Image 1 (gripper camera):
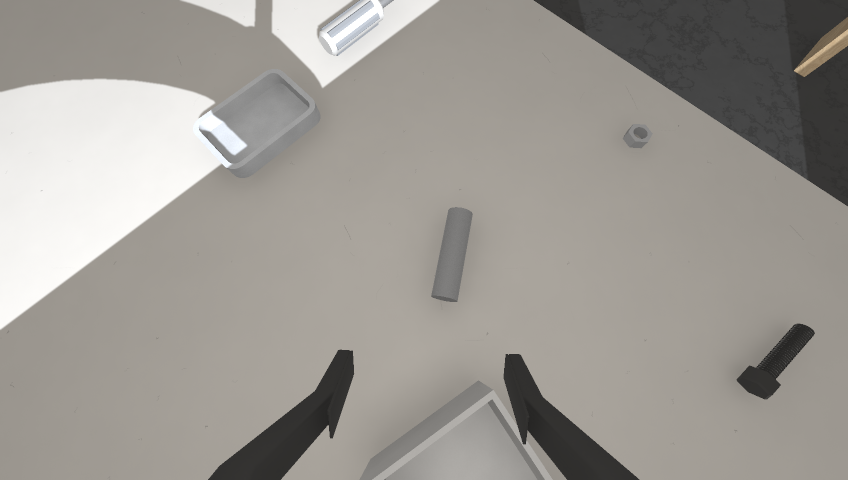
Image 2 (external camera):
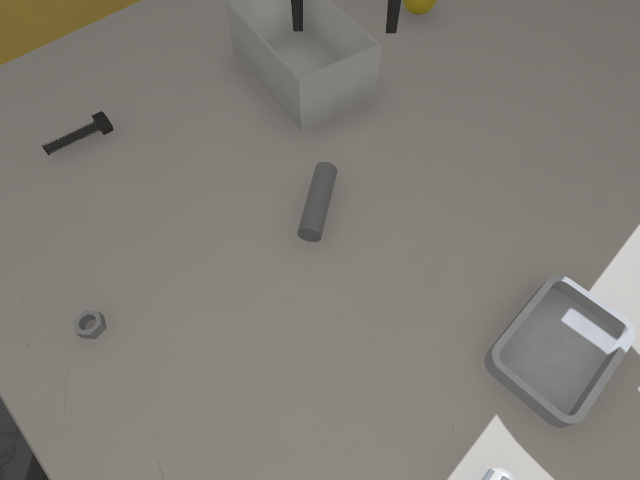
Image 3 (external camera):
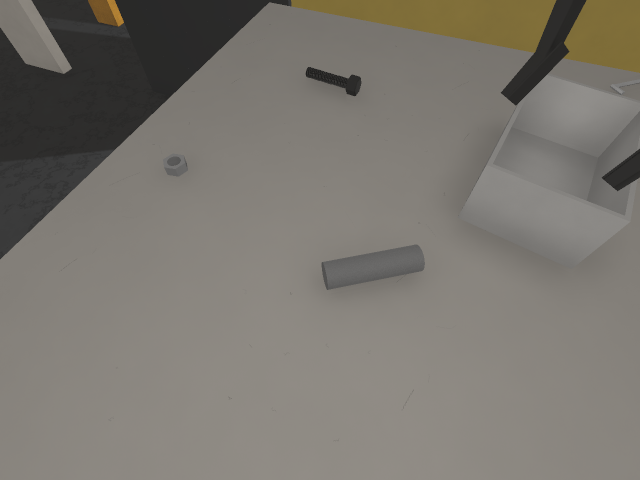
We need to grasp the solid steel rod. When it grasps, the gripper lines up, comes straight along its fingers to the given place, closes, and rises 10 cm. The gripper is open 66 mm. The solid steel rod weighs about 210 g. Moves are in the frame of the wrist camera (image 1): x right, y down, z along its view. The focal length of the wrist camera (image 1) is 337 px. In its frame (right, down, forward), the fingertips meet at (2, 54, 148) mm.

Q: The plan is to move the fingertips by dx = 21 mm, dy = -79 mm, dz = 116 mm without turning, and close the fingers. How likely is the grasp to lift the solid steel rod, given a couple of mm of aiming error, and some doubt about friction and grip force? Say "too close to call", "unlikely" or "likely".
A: unlikely

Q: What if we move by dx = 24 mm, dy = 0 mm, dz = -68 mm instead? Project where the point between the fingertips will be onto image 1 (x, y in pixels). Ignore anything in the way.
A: (533, 469)

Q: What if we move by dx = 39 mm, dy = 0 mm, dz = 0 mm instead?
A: (517, 363)
